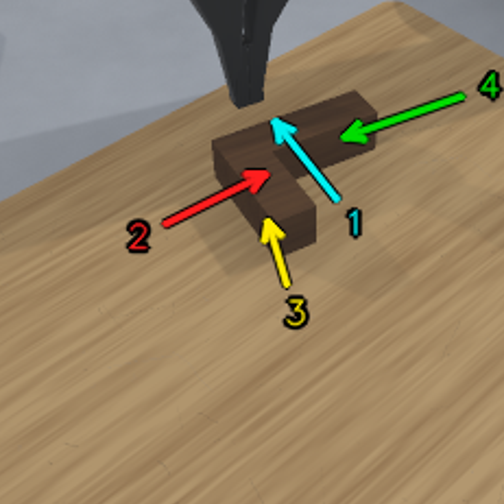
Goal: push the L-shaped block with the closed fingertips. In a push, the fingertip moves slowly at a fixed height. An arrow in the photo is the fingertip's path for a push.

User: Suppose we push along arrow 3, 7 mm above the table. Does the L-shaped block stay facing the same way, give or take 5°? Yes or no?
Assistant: No
